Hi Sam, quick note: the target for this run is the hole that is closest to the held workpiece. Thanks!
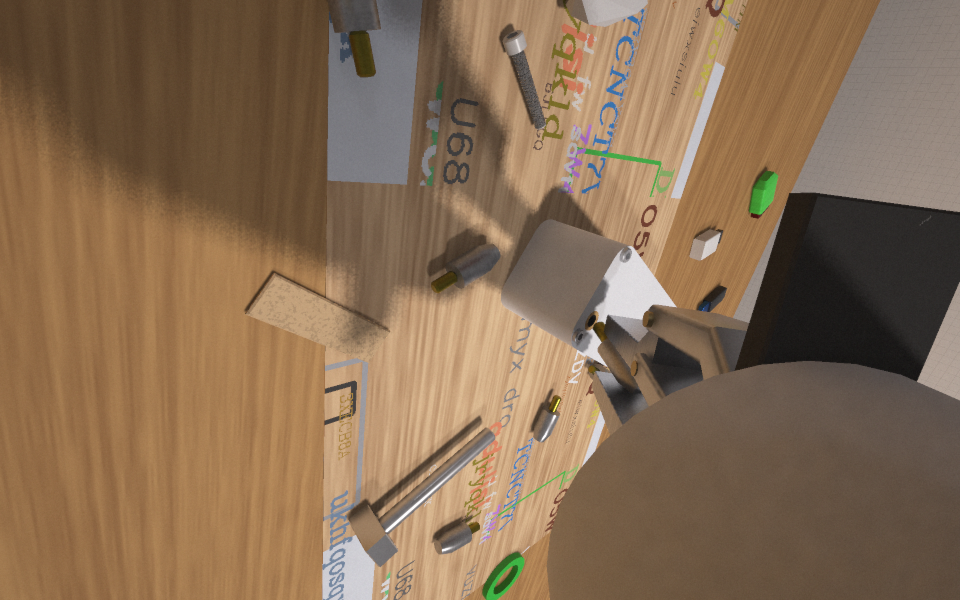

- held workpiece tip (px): [597, 324]
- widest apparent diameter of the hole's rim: 13 px
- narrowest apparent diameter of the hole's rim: 6 px
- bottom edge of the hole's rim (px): [588, 326]
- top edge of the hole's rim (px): [595, 314]
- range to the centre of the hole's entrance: 18.6 cm
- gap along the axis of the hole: 0.43 cm
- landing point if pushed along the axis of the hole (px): [589, 320]
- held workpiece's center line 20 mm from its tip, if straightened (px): [639, 346]
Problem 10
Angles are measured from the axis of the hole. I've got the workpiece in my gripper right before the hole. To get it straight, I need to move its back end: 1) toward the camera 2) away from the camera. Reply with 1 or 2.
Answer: 2
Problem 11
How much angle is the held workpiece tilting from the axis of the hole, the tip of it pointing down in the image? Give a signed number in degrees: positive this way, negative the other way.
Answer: -25
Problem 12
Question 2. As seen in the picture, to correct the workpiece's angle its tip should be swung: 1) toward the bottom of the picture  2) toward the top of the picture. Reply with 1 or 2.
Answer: 1
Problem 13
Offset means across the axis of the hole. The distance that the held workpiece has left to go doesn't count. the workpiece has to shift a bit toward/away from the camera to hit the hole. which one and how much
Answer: away, 2.3 mm
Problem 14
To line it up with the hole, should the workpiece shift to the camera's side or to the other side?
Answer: the other side
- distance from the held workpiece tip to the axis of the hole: 0.23 cm
